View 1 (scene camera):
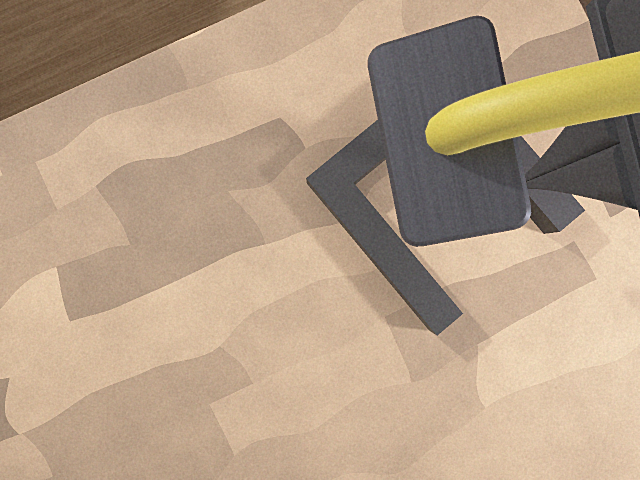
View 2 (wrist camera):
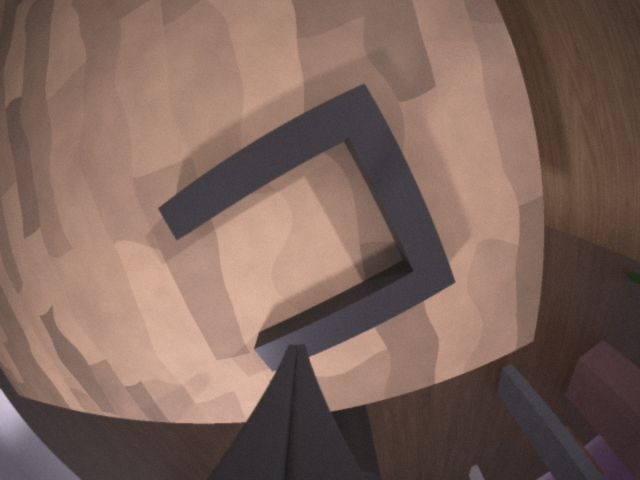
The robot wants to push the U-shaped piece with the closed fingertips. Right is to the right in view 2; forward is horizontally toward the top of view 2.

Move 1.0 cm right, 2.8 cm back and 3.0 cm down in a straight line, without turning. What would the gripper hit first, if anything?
Nothing
